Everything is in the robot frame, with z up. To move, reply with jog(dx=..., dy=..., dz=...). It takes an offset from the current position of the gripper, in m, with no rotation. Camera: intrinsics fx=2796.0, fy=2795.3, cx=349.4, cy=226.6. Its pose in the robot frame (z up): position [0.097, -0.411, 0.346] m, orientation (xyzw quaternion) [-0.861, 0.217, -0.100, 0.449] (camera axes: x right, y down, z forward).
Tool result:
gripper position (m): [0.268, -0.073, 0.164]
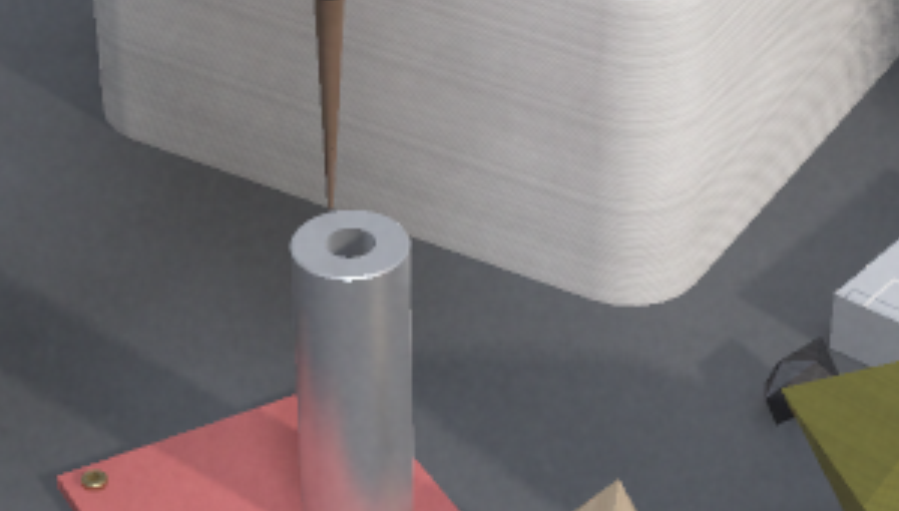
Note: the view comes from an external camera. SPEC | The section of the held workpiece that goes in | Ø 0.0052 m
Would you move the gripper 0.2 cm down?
jog(dx=0.000, dy=0.000, dz=-0.002)
